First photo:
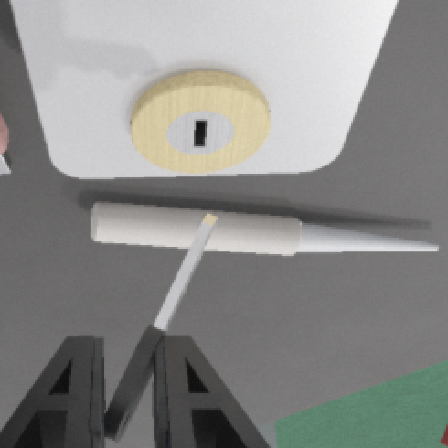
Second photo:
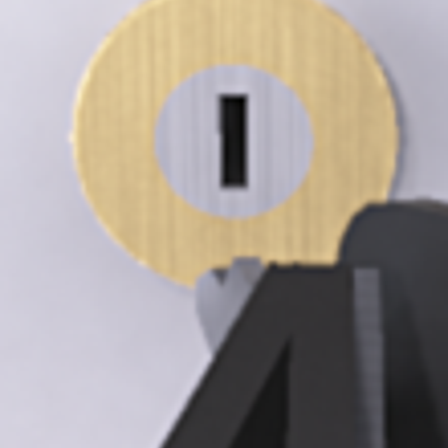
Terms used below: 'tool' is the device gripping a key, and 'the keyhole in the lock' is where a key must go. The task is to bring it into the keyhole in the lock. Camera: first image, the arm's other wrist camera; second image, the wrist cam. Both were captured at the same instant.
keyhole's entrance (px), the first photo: [200, 133]
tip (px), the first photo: [212, 217]
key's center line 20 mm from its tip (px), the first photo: [169, 309]
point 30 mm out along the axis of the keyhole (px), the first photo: [205, 261]
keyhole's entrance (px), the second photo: [233, 141]
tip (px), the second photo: [207, 295]
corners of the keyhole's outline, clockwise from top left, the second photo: [218, 93], [247, 93], [249, 189], [220, 189]
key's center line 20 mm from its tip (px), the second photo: [319, 340]
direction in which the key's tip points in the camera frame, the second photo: [-0.51, 0.05, 0.86]
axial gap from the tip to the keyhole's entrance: 23.8 mm
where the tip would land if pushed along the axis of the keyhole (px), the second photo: [222, 204]
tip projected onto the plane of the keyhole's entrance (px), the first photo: [207, 114]
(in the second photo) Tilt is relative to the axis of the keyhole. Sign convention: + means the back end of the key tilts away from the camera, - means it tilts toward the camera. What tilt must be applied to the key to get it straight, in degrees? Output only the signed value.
+15
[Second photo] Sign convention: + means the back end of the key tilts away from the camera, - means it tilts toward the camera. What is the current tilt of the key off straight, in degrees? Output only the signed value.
-15
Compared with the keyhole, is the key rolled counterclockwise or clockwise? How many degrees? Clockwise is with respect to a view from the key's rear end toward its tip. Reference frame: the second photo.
clockwise, 3°
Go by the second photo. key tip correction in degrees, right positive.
24
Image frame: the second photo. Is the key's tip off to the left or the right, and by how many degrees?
The left, 24°
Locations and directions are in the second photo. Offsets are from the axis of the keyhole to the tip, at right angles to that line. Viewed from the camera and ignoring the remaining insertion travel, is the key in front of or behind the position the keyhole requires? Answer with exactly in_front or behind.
behind
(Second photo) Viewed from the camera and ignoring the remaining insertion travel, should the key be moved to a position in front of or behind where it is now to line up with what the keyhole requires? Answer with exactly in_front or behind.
in_front
